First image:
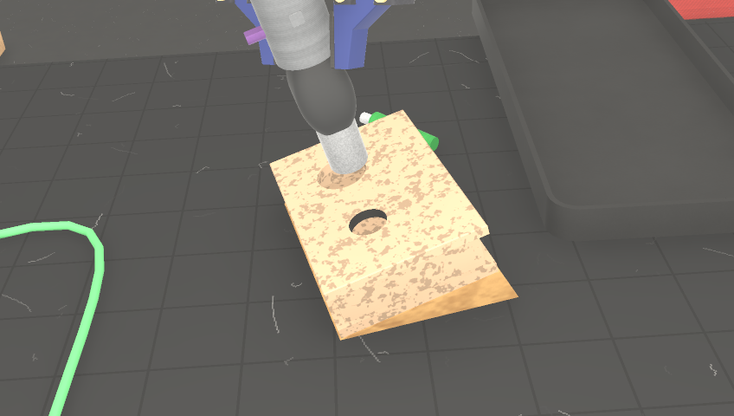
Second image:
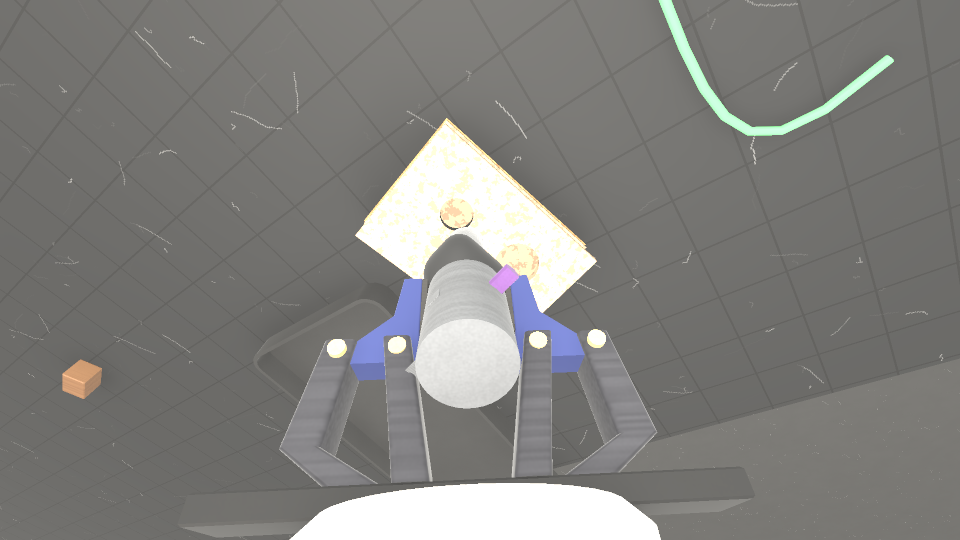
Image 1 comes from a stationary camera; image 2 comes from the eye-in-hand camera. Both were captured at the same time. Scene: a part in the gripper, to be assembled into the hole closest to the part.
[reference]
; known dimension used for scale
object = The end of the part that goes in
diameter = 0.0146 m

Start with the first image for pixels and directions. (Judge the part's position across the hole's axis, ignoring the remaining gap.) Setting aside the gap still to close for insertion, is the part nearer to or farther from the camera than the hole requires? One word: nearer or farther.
farther
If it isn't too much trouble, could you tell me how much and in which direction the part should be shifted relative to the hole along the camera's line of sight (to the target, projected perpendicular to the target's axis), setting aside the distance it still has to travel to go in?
6.3 mm toward the camera
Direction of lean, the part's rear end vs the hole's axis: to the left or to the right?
Left
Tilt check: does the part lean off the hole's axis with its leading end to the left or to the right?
Right
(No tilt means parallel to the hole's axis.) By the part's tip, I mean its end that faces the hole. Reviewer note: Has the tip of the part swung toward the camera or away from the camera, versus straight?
The tip has swung 2° away from the camera.
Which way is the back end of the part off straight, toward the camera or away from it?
Toward the camera, by 2°.
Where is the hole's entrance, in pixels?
[367, 222]
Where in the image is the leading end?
[349, 161]
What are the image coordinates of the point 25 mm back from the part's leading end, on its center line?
[328, 107]
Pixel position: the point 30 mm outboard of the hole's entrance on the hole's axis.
[346, 159]
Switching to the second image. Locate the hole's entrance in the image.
[456, 214]
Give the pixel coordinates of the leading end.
[465, 244]
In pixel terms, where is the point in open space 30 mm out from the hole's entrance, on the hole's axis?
[455, 236]
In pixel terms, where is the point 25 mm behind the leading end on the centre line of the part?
[465, 266]
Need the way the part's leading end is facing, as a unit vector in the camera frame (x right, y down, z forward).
[-0.04, -0.36, 0.93]
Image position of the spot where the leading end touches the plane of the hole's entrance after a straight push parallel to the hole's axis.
[465, 225]
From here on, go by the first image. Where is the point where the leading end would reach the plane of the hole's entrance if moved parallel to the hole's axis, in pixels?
[366, 211]
